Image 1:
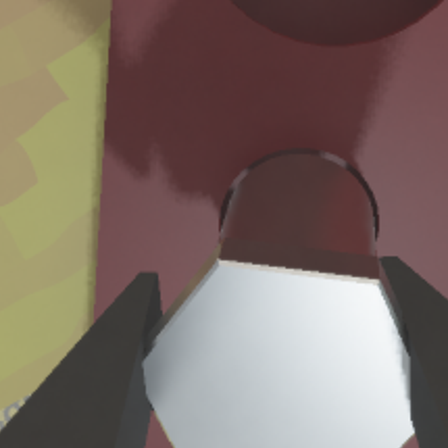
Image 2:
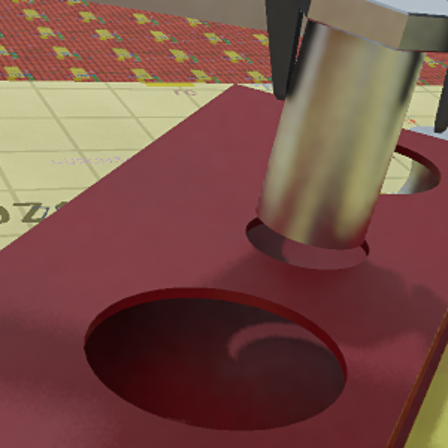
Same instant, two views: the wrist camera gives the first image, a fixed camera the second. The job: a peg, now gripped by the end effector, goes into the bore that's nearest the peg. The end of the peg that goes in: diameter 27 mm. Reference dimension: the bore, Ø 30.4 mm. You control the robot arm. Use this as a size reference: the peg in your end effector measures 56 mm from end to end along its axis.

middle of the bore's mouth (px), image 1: [299, 225]
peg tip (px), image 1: [299, 223]
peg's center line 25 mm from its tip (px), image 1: [293, 284]
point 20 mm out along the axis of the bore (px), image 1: [305, 265]
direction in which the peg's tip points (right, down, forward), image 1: [0.08, -0.35, 0.93]
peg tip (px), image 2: [310, 223]
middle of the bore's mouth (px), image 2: [307, 239]
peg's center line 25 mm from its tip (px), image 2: [340, 123]
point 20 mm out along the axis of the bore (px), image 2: [322, 162]
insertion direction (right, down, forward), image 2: [-0.16, 0.84, 0.52]
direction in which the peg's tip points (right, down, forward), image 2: [-0.26, 0.84, 0.47]
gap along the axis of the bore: 5 mm
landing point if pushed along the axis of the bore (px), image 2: [306, 243]
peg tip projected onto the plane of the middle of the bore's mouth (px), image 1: [298, 214]
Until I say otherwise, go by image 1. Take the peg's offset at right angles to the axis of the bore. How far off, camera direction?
2 mm too close to the camera.
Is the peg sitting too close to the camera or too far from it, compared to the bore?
Too close
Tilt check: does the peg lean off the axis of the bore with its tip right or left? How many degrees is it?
6 degrees right
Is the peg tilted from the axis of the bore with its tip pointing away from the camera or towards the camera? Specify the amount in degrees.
2 degrees towards
